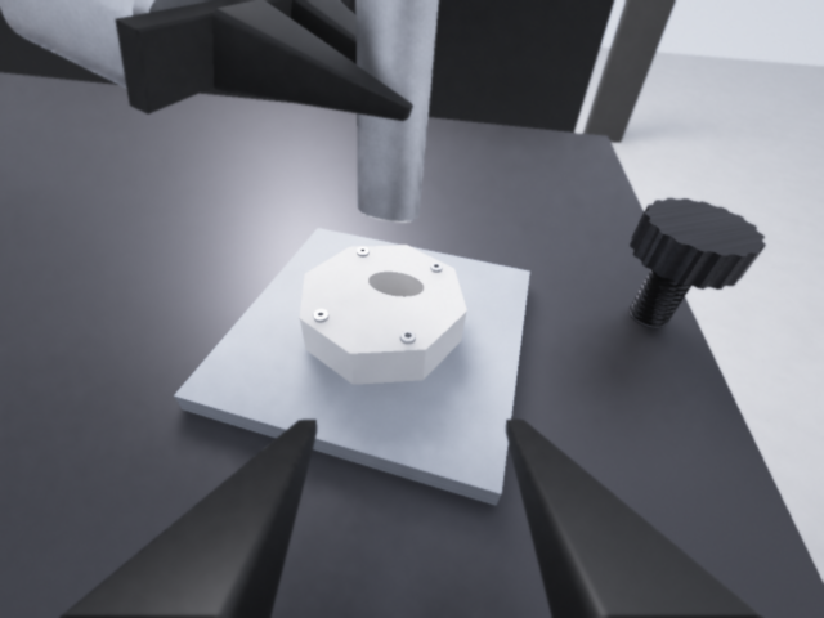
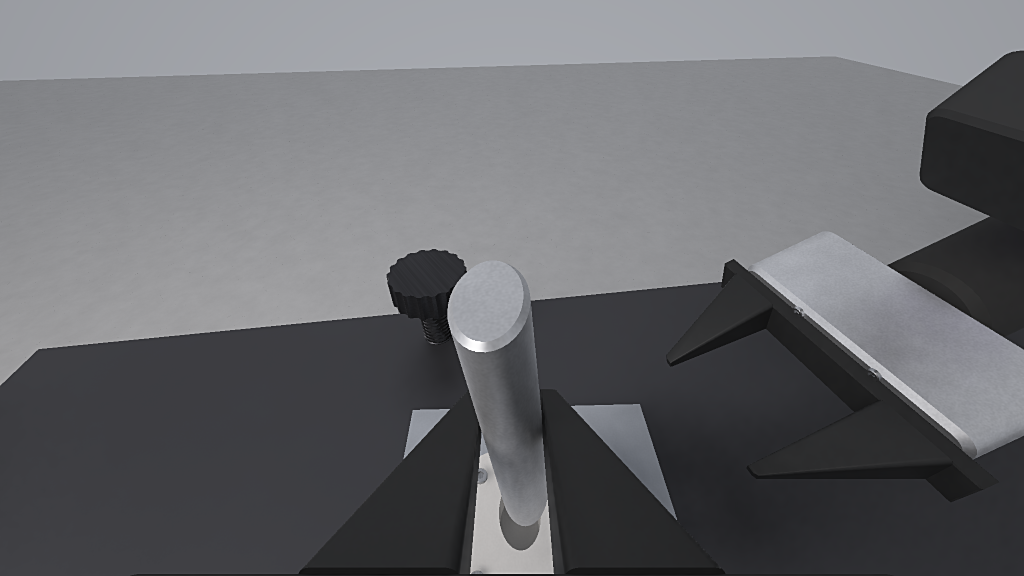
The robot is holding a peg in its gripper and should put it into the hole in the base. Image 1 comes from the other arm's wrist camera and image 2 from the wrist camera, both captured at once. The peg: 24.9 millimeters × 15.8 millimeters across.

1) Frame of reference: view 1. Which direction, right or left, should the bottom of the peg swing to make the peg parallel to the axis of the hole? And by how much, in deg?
right, 1.7 degrees

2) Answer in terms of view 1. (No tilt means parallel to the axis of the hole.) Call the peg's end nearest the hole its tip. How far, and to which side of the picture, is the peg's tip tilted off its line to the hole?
1.7° to the left

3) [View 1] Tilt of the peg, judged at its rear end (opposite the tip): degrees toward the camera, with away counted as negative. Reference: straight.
-5.6°

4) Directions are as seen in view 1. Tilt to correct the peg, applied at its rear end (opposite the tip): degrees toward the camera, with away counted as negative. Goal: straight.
5.6°

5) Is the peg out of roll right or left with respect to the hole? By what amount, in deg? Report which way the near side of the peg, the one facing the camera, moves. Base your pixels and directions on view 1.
left, 1.7 degrees

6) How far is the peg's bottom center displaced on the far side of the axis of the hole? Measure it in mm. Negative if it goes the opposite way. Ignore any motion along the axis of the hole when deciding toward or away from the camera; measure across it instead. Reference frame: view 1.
0.0

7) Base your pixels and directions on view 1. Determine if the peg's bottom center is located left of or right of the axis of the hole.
left

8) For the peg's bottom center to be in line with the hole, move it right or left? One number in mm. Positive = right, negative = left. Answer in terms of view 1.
3.8
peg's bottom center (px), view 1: [388, 213]
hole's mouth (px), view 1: [396, 283]
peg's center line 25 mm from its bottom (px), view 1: [390, 148]
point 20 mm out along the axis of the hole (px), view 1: [396, 246]
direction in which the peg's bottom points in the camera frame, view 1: [-0.07, 0.79, 0.61]
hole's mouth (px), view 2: [519, 512]
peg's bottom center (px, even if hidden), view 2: [525, 485]
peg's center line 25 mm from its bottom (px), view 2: [518, 451]
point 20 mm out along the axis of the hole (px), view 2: [520, 492]
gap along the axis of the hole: 35.5 mm
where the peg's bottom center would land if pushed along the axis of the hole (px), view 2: [523, 522]
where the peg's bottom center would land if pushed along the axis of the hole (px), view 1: [387, 283]

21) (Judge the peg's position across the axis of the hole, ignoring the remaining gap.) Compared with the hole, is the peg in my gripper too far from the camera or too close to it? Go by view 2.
It's too close to the camera.

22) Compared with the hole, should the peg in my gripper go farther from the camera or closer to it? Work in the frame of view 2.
It should go farther from the camera.
